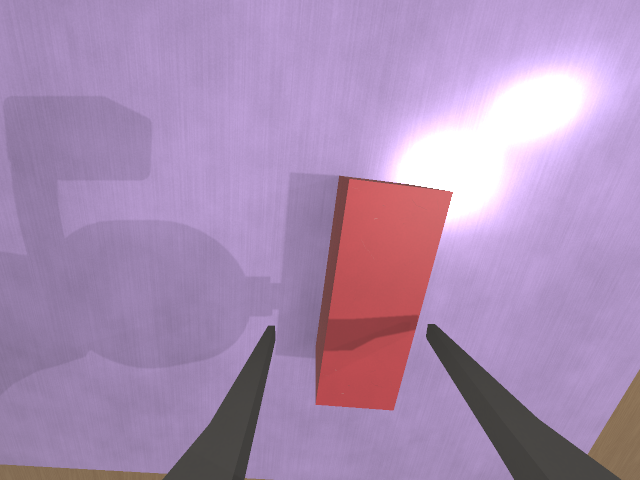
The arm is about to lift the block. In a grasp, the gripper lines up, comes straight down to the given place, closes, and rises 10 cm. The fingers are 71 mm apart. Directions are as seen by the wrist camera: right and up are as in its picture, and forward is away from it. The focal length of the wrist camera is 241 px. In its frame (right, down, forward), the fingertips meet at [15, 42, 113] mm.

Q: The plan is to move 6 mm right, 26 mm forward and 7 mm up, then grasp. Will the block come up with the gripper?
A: Yes

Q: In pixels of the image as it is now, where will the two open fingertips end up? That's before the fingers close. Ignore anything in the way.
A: [293, 302] and [417, 302]

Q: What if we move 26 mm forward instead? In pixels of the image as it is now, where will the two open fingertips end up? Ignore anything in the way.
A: [283, 314] and [406, 313]

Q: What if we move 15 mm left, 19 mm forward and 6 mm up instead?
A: [255, 307] and [384, 306]

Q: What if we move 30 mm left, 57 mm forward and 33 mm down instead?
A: [247, 348] and [348, 347]

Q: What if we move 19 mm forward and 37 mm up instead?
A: [281, 250] and [411, 249]
